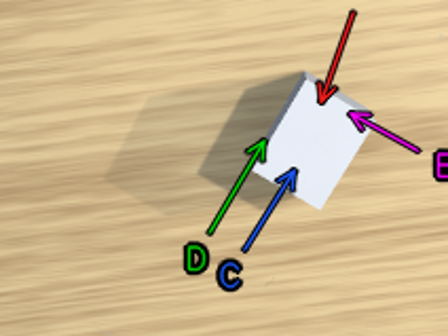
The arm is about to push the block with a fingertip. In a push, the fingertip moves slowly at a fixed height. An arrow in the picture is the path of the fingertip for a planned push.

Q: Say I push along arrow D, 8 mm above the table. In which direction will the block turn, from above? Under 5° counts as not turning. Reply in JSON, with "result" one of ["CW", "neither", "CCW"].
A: {"result": "CW"}
